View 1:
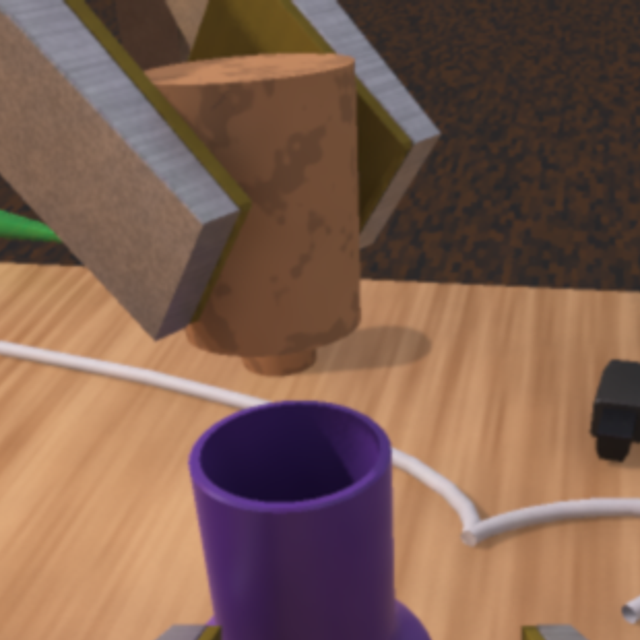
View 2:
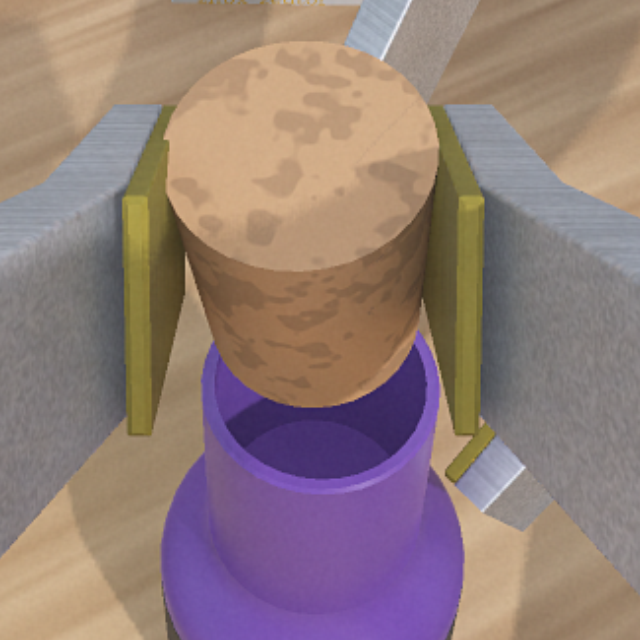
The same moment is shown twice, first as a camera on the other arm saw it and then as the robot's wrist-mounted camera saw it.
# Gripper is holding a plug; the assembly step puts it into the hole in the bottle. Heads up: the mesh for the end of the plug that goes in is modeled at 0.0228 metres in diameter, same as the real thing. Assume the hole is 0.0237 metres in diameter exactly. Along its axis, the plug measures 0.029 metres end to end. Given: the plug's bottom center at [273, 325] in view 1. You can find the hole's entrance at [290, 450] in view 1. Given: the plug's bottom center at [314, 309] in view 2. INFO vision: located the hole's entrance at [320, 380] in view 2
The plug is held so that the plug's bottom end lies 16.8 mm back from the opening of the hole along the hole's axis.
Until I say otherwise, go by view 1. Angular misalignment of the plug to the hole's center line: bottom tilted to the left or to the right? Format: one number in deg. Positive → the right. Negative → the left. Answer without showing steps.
1
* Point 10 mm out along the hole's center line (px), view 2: [323, 329]
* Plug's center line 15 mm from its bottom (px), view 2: [307, 231]
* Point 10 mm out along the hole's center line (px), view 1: [283, 382]
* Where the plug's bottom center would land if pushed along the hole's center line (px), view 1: [285, 441]
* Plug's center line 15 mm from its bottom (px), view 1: [258, 198]
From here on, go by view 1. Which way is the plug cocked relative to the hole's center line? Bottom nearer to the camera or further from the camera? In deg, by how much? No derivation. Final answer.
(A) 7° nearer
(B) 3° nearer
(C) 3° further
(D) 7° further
A
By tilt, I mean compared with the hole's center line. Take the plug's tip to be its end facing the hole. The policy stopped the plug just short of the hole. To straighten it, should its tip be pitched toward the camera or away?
Its tip should be pitched away from the camera.
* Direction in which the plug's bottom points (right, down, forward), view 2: [0.05, 0.64, 0.76]
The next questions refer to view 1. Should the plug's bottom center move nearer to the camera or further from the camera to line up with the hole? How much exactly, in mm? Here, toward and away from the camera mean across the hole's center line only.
2 mm nearer
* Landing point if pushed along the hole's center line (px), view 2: [311, 396]
